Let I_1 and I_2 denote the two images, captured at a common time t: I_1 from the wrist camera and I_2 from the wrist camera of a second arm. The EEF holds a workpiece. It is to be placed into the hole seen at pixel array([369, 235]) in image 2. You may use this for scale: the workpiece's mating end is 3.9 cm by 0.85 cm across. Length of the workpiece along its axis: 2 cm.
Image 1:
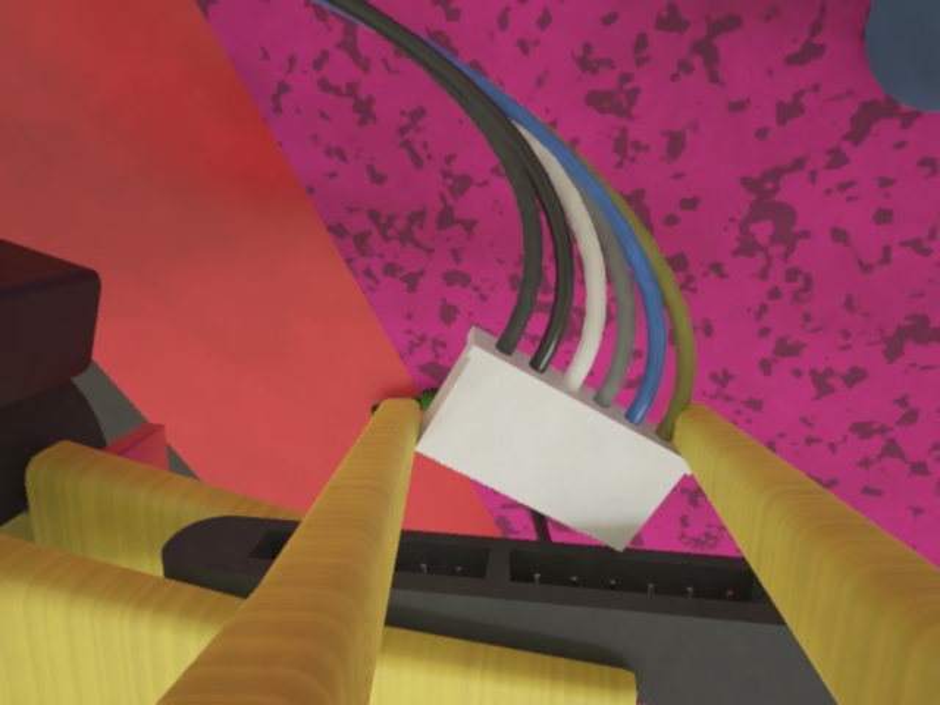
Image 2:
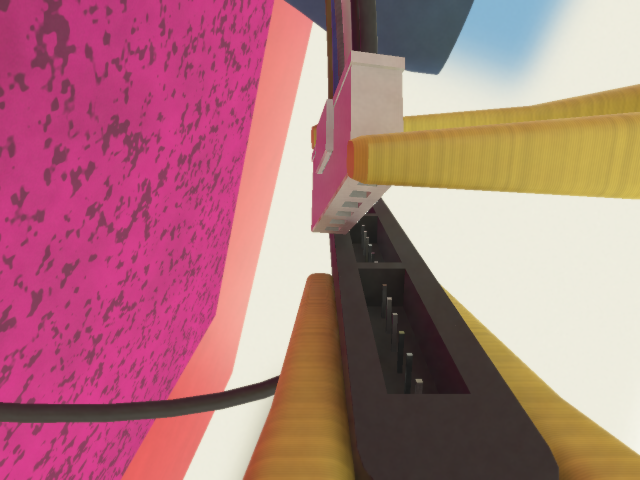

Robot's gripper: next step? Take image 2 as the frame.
Swing the workpiece's back end 30 deg toward the camera, pivoting on its leading end. Roll it 9 deg clockwise, as seen from its back end. Shift the workpiece 4.6 mm right and 19.2 mm away from the camera. Then guide it straight in.
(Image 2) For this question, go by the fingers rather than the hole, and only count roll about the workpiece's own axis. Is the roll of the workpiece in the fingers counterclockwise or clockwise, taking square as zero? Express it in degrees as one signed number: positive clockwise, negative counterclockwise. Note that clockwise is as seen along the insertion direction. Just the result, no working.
0
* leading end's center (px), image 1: [518, 488]
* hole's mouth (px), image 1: [632, 575]
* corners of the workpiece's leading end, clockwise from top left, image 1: [418, 425], [610, 522], [620, 553], [414, 450]
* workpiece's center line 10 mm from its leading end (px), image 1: [550, 443]
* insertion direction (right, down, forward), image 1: [-0.01, 0.96, 0.26]
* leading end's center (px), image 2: [348, 209]
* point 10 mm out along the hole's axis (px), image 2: [370, 193]
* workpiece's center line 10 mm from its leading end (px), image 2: [348, 161]
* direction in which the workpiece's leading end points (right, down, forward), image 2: [-0.02, 0.97, -0.23]
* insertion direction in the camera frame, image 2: [0.00, 0.96, 0.28]
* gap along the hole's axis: 10.5 mm
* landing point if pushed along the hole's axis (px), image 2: [347, 260]
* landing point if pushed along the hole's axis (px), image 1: [517, 544]
